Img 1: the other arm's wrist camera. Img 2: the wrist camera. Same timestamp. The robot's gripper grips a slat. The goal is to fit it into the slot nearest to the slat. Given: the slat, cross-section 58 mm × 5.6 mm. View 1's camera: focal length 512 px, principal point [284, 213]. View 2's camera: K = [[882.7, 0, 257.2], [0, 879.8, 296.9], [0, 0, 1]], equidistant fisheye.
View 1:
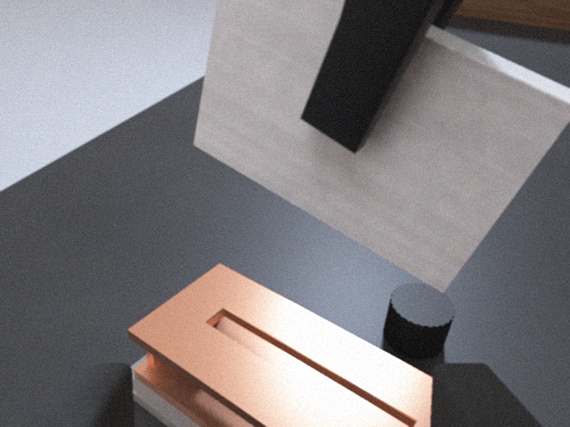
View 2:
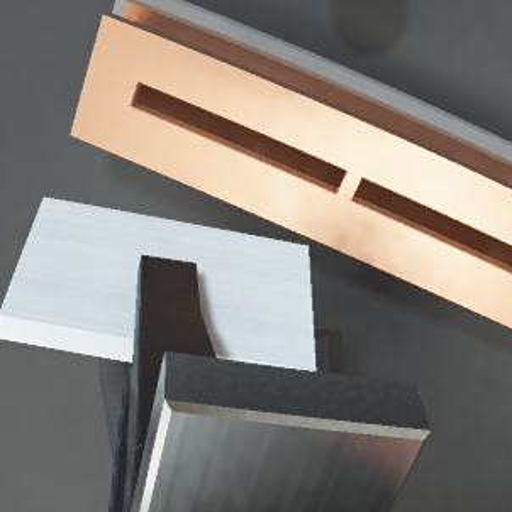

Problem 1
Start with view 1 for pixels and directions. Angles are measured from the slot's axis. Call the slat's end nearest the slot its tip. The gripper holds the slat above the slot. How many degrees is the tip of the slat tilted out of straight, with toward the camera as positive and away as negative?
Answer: -7.8°

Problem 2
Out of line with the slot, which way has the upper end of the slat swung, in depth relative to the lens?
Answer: Toward the lens

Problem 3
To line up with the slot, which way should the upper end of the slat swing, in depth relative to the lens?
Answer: Away from the lens

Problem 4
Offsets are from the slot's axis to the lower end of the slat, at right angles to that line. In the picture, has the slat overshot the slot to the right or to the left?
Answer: It has overshot to the left.

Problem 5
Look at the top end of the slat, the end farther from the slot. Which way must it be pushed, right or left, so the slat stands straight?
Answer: Left

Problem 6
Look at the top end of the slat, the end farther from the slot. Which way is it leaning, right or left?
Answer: Right

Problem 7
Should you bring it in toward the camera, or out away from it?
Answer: Out away from it

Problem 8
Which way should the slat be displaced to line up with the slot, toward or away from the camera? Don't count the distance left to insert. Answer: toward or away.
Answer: away

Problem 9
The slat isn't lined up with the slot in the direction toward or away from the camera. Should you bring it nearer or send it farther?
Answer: Farther

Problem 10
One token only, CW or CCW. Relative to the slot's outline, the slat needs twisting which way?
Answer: CW
